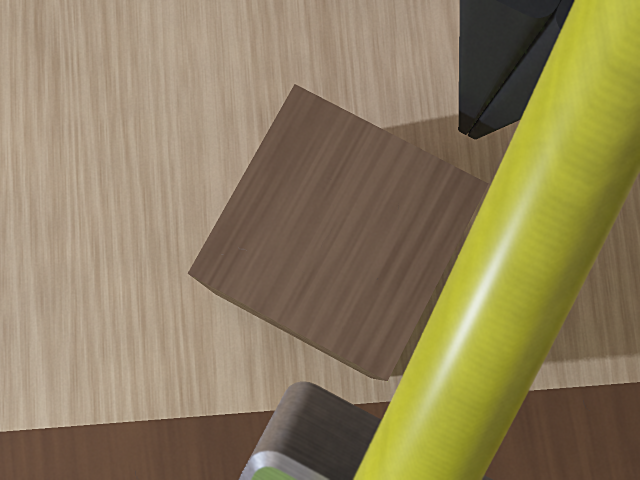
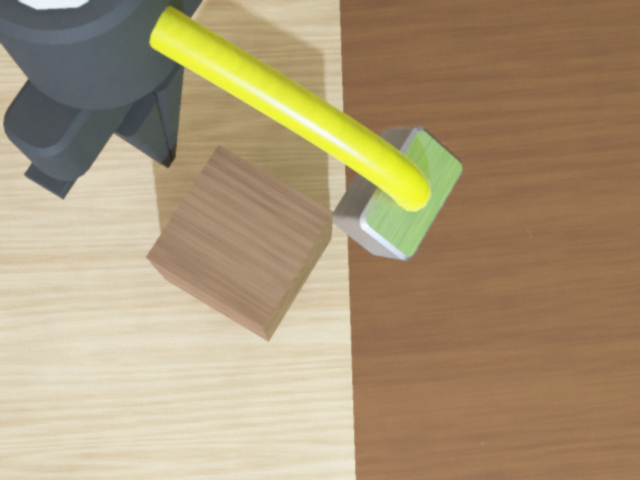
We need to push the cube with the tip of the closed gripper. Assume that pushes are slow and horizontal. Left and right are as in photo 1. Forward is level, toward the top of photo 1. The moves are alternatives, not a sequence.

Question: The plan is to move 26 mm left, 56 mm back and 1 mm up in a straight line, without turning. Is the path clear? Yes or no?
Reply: No

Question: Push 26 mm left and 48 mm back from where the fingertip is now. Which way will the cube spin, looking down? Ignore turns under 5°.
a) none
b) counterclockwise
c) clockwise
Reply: c

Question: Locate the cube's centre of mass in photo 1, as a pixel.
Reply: (336, 245)

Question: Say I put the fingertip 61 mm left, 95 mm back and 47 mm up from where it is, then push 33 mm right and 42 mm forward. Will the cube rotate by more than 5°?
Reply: Yes

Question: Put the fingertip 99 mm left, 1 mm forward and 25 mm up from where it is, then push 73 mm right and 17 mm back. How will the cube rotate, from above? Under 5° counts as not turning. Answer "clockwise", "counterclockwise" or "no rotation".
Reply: clockwise

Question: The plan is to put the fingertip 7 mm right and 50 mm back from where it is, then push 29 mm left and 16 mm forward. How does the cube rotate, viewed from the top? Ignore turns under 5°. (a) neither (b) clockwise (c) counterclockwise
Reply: c

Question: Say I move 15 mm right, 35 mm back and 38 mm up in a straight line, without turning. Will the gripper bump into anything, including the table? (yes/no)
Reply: no

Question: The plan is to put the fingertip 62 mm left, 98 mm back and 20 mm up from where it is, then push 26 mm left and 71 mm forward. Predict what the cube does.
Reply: It slides, and turns clockwise by about 35° (seen from above).

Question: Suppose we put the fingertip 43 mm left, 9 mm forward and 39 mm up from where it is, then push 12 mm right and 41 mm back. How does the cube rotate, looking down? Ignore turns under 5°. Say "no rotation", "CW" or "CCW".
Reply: CW

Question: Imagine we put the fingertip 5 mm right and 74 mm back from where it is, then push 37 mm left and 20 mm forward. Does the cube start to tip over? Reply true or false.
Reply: false

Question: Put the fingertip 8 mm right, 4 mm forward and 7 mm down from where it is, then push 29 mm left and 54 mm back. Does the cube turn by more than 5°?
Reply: Yes

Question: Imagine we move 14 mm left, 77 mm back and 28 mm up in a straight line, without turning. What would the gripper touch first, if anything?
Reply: The cube
